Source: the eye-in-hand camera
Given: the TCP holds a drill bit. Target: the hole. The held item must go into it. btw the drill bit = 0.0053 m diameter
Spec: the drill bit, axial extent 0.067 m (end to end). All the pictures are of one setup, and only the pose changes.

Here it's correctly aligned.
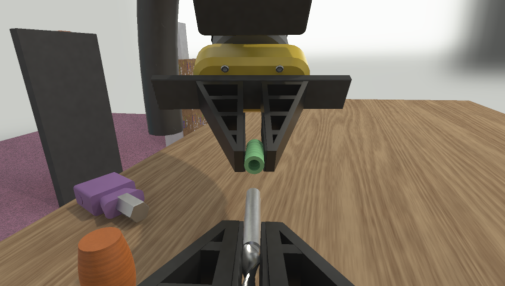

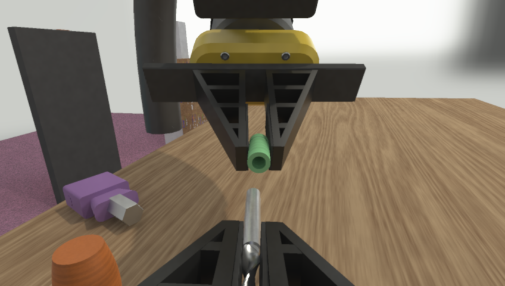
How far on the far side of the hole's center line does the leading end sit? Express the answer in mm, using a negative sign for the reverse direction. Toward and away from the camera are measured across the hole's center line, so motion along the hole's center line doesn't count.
8.4

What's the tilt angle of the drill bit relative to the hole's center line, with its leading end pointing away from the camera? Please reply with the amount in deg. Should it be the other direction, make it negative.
0

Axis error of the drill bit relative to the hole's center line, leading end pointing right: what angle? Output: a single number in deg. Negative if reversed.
0

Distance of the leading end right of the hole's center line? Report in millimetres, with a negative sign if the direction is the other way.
-2.0

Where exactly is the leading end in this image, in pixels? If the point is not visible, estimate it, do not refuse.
(253, 193)

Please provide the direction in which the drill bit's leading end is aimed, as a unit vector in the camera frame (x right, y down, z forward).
[0.02, -0.35, 0.94]

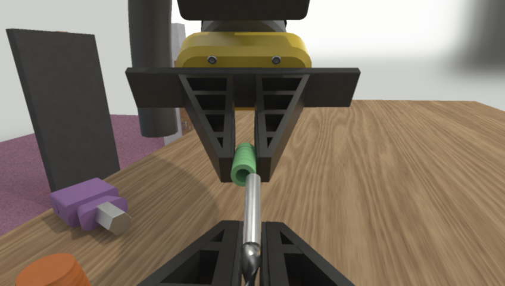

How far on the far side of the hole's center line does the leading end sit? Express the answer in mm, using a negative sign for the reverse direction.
0.4

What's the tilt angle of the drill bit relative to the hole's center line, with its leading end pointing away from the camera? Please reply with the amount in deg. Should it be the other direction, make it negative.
-13

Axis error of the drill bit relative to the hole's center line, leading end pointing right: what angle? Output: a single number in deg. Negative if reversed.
-1

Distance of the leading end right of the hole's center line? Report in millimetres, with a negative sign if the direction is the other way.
3.7

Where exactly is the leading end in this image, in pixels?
(253, 178)

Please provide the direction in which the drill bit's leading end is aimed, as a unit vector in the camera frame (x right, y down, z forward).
[0.02, -0.55, 0.84]

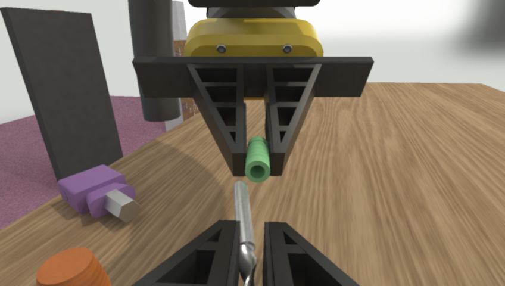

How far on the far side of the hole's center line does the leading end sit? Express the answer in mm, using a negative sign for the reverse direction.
5.9

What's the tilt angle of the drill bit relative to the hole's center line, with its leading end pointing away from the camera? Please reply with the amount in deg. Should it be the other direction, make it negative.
-2

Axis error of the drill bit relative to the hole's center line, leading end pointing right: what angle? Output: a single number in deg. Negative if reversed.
-7

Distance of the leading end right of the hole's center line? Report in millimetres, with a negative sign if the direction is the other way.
-6.0

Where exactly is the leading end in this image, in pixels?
(240, 185)

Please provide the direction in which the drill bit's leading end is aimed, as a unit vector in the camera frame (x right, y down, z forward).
[-0.10, -0.45, 0.89]
